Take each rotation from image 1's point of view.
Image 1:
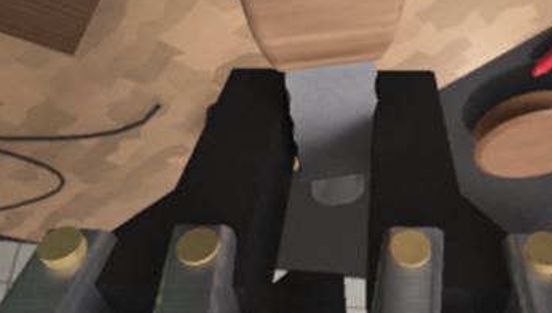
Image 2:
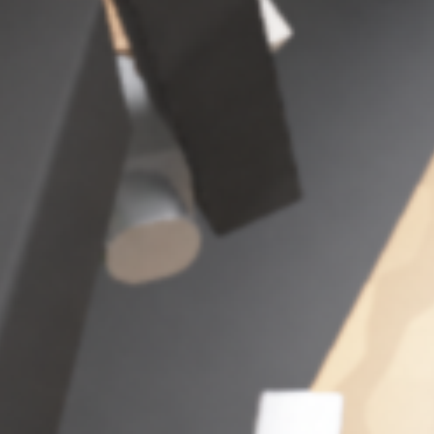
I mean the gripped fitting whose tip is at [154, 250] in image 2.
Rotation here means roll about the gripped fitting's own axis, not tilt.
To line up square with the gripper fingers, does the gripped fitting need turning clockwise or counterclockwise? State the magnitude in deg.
clockwise, 13.1°
